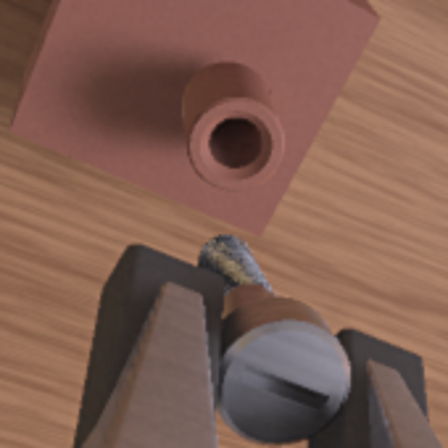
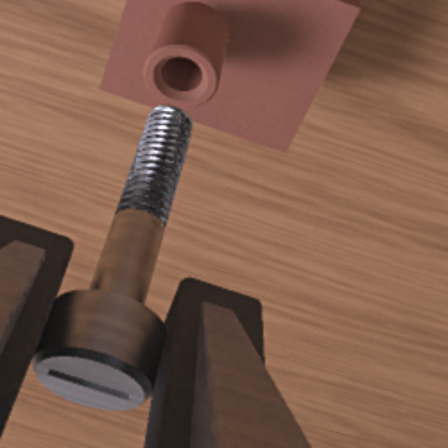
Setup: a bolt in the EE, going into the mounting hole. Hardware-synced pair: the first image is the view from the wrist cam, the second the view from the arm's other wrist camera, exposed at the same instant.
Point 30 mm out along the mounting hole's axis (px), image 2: [135, 231]
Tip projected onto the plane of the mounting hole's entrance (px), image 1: [212, 192]

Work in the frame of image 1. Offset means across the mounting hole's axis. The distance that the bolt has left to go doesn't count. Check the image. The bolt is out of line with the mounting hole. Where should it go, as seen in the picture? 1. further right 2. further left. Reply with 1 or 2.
1

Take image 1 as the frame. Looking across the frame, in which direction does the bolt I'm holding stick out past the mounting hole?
To the left.
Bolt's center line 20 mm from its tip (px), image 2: [126, 264]
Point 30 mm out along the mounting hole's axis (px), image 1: [264, 265]
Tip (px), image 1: [224, 259]
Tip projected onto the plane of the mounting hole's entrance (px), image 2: [193, 45]
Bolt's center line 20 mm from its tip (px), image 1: [257, 331]
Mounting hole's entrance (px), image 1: [236, 146]

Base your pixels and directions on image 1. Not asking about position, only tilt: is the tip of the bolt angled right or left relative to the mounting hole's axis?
Left
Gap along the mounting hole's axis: 17.4 mm

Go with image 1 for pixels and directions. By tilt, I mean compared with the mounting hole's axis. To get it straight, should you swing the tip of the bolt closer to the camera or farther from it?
closer

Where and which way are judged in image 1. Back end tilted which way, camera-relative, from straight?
Toward the camera.

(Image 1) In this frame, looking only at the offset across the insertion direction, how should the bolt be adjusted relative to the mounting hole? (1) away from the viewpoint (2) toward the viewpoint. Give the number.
2

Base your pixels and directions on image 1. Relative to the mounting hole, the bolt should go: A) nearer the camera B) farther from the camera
A
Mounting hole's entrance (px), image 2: [180, 78]
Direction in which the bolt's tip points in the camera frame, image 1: [-0.21, -0.43, 0.88]
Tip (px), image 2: [171, 120]

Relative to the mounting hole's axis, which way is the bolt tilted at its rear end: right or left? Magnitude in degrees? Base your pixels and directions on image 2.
0.7 degrees left

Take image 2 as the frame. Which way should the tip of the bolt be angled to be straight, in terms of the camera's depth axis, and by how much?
Away from the camera, 9.6°

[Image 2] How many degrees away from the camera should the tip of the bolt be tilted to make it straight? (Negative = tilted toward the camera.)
9.6°
